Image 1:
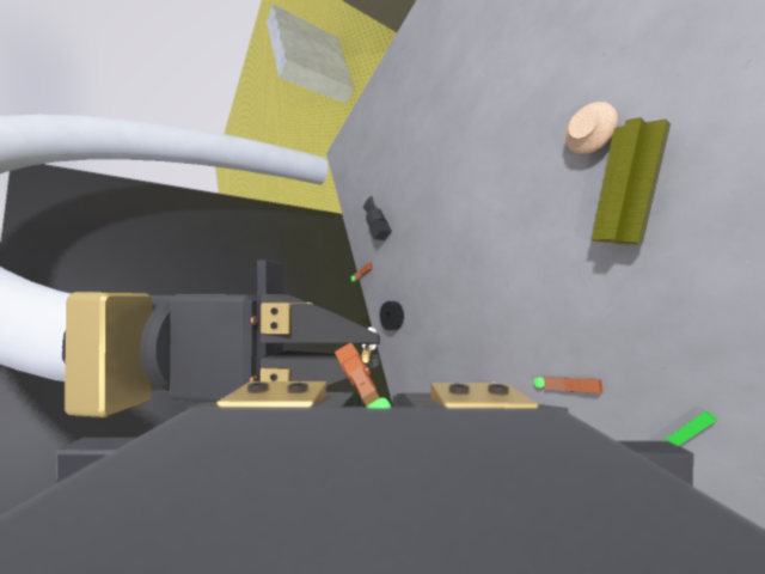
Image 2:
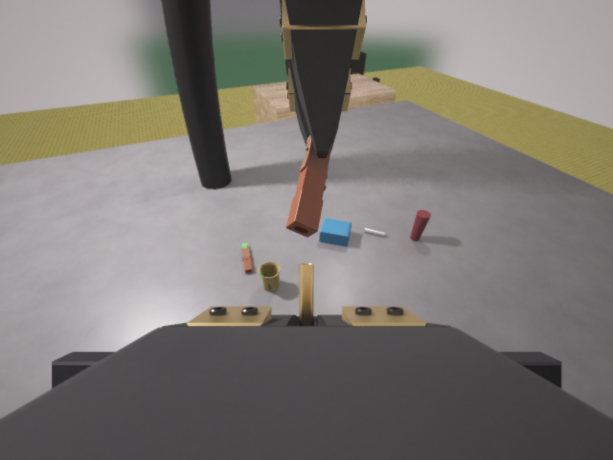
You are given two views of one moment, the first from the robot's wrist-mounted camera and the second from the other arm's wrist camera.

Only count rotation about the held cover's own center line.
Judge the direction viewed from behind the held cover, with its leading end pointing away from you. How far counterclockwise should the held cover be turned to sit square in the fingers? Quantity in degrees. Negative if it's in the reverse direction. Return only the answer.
-27.5

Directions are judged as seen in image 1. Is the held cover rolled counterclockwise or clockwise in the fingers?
counterclockwise
